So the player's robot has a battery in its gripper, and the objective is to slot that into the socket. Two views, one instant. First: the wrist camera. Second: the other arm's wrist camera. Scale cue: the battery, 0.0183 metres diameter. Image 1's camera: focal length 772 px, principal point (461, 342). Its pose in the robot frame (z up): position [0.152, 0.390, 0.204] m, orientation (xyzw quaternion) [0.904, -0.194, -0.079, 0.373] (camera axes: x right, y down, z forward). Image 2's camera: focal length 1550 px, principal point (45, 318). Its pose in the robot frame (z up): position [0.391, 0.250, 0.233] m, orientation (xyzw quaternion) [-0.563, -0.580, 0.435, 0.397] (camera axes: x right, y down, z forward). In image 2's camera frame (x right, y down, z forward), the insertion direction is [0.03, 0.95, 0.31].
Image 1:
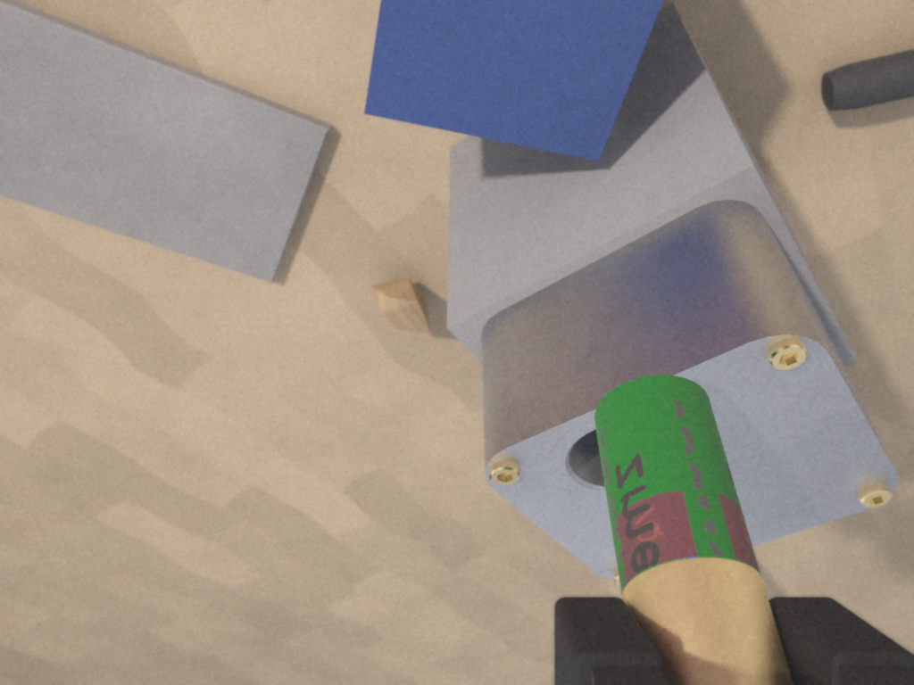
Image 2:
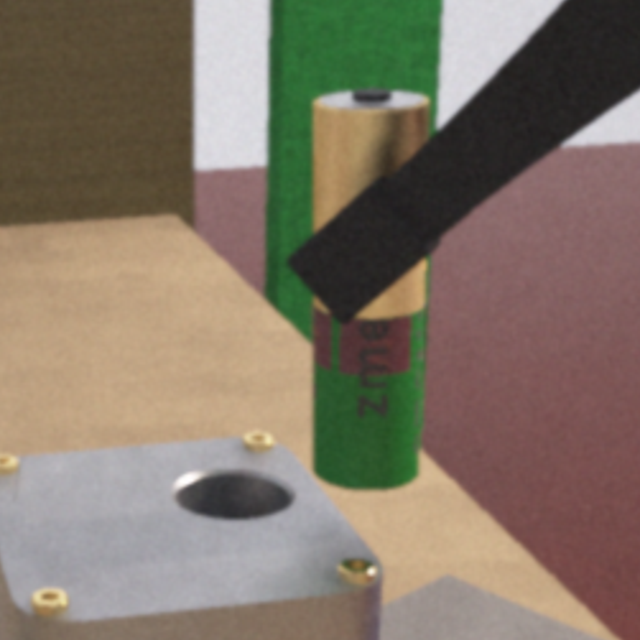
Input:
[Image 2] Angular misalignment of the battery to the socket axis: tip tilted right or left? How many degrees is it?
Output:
right, 1°
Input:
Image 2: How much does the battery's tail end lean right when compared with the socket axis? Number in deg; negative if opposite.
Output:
-1
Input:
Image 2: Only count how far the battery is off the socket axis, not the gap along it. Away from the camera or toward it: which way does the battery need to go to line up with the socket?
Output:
away
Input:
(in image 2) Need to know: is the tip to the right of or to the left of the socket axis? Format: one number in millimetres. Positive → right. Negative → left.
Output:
23.2
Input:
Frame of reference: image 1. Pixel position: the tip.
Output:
(651, 410)
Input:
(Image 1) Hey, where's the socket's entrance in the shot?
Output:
(624, 459)
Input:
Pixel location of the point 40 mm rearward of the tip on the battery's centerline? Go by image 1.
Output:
(706, 660)
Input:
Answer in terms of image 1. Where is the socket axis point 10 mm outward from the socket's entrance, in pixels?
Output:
(633, 504)
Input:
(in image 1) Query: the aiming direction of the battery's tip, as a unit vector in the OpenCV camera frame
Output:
[0.00, -0.72, 0.70]
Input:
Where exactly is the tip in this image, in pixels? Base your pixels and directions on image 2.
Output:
(365, 471)
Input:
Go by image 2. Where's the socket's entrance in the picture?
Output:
(232, 493)
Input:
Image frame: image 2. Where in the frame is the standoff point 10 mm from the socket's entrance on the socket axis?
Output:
(233, 442)
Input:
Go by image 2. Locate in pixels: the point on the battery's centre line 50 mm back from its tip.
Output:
(370, 190)
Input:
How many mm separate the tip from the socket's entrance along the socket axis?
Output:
8.2 mm
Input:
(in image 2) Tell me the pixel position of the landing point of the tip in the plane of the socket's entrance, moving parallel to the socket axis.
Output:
(363, 514)
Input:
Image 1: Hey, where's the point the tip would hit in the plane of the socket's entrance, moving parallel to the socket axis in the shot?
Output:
(642, 373)
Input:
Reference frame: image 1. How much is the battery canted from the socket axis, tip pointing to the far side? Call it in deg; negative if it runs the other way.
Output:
-1
